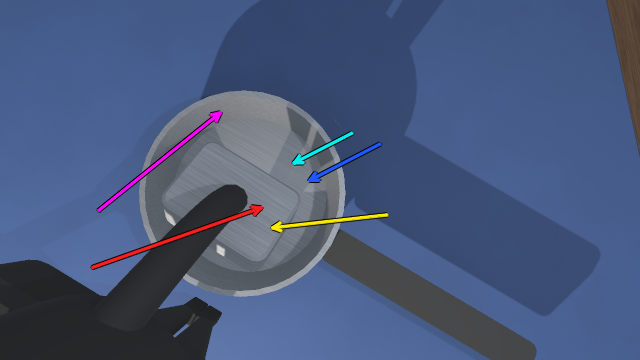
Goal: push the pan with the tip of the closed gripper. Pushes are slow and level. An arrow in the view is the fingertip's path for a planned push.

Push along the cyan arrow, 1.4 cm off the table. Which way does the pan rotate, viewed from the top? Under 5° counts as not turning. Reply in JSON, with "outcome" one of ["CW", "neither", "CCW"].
{"outcome": "CCW"}
